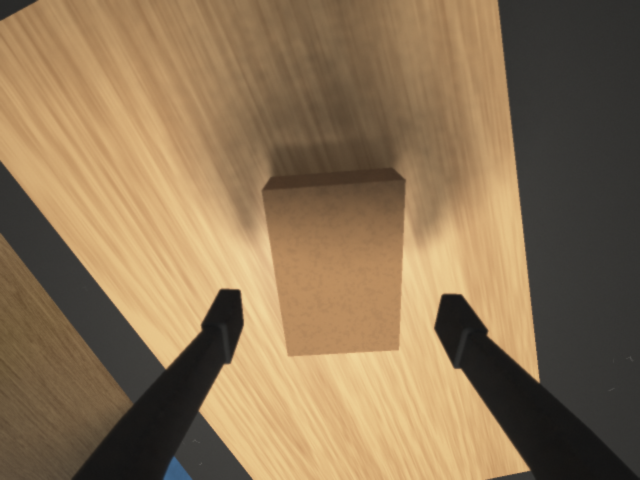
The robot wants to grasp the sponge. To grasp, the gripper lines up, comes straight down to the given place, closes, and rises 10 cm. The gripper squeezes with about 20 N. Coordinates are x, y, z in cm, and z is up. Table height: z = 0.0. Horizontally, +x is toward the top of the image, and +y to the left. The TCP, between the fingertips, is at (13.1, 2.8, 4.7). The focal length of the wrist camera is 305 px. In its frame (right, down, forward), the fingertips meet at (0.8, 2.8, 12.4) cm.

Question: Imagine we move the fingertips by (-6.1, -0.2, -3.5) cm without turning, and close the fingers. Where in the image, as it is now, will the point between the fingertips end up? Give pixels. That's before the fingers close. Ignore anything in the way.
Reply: (336, 357)

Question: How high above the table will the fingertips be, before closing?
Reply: 1.3 cm

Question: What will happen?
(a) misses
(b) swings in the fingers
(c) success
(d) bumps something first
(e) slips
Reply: a

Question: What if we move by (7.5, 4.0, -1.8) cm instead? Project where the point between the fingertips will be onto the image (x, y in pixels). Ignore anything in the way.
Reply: (230, 108)

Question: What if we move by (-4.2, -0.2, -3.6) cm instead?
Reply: (337, 331)

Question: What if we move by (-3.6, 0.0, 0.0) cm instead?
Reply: (338, 375)

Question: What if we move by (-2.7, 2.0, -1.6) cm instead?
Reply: (296, 334)

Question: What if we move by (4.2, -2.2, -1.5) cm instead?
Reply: (397, 198)

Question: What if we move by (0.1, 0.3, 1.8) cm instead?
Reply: (334, 339)

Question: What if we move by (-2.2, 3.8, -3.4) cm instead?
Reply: (265, 304)
